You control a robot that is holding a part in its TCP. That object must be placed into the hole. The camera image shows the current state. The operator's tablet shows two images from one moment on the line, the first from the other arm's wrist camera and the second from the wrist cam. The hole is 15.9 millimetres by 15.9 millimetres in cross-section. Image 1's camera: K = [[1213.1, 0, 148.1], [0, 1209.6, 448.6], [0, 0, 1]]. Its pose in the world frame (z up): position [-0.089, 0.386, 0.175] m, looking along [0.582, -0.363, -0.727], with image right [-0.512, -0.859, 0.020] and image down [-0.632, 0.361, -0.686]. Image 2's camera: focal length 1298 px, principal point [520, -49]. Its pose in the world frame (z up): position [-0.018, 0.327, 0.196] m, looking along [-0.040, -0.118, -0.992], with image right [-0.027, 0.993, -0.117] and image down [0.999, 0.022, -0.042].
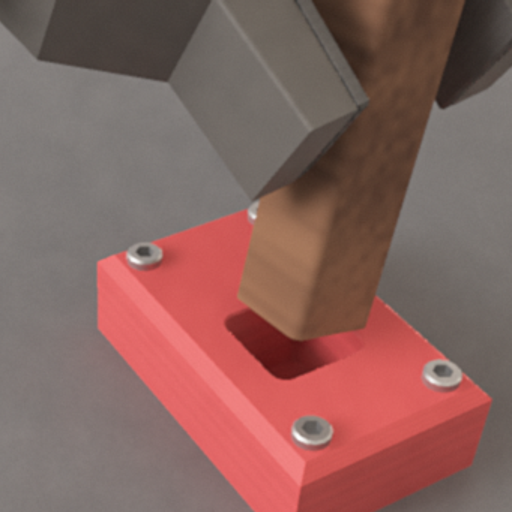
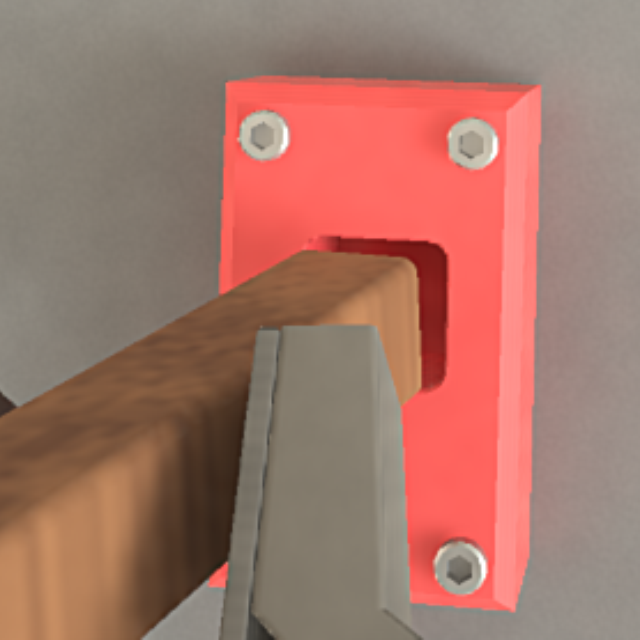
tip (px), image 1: [301, 310]
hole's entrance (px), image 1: [293, 332]
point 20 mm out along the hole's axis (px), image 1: [309, 223]
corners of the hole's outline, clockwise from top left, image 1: [219, 319], [305, 286], [369, 346], [280, 382]
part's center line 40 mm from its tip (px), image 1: [374, 38]
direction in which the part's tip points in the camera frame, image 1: [-0.17, 0.82, 0.54]
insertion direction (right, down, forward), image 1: [-0.02, 0.69, 0.73]
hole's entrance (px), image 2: [373, 312]
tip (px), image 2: [356, 321]
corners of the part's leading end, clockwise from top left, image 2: [292, 248], [416, 258], [422, 397], [299, 382]
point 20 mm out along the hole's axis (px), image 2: [323, 363]
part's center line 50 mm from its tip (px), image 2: [13, 563]
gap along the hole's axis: 4 mm
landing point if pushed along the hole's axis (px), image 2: [364, 313]
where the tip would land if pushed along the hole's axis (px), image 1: [298, 330]
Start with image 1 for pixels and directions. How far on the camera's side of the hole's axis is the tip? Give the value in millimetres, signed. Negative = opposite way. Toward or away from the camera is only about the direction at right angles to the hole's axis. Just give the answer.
-1
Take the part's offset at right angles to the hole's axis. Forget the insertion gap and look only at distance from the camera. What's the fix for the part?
Move it toward the camera.
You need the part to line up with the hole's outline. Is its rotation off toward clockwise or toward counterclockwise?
It's off toward counterclockwise.
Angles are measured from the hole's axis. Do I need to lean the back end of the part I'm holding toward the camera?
Yes.
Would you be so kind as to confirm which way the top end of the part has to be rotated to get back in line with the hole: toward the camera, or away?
Toward
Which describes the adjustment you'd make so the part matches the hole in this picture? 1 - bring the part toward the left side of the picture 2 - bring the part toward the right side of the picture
1
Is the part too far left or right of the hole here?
right
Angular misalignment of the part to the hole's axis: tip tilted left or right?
left
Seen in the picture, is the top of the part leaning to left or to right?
right
